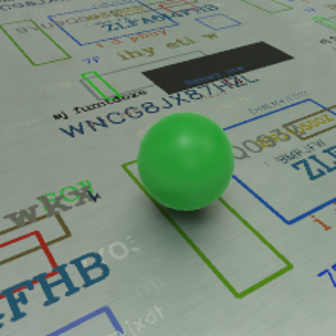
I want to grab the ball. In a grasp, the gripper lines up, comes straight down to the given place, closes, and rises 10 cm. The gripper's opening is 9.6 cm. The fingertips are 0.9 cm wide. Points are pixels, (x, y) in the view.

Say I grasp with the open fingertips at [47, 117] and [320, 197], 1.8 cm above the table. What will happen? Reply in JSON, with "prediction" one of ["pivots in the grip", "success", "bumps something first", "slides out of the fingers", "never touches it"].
{"prediction": "success"}
